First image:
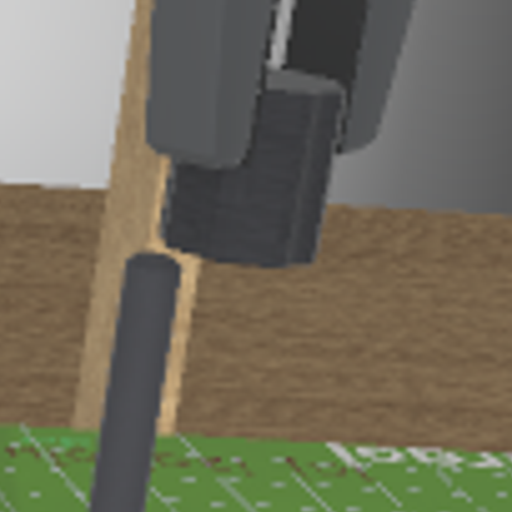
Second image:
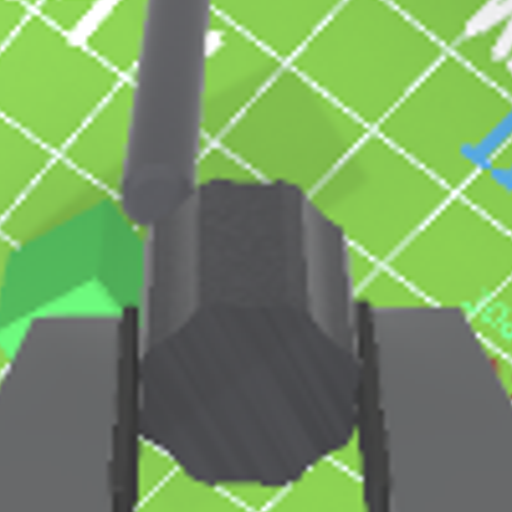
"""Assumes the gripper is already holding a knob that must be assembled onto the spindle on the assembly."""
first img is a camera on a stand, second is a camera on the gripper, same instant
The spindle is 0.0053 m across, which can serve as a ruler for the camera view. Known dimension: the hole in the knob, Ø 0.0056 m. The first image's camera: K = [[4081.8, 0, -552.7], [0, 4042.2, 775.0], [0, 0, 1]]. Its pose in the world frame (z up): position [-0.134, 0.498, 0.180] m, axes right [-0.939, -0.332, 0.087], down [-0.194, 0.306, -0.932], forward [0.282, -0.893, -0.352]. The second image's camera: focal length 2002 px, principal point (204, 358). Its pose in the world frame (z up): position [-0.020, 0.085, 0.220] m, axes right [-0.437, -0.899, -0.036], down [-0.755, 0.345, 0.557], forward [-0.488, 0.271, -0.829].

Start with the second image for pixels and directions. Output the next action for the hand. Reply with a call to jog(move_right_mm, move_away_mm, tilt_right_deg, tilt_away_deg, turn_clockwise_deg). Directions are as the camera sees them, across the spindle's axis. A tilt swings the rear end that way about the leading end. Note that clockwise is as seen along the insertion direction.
jog(-6.6, -4.1, -2, 0, 0)
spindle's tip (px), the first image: (155, 256)
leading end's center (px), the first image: (235, 251)
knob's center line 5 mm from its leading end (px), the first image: (244, 198)
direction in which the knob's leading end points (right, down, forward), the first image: [-0.11, 0.94, 0.33]
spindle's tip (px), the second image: (156, 202)
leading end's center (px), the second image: (245, 265)
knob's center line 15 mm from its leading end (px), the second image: (247, 385)
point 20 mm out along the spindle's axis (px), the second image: (138, 362)
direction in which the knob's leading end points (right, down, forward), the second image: [0.01, -0.56, 0.83]
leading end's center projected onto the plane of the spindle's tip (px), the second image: (245, 259)
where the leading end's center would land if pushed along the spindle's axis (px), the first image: (234, 260)

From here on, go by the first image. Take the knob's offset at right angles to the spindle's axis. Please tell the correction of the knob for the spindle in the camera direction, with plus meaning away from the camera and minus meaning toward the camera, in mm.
-2.8 mm

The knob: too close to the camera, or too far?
Too far

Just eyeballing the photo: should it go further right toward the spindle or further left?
It should go further left.

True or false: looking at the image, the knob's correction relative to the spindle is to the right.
False

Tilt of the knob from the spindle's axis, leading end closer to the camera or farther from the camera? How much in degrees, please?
closer, 2 deg
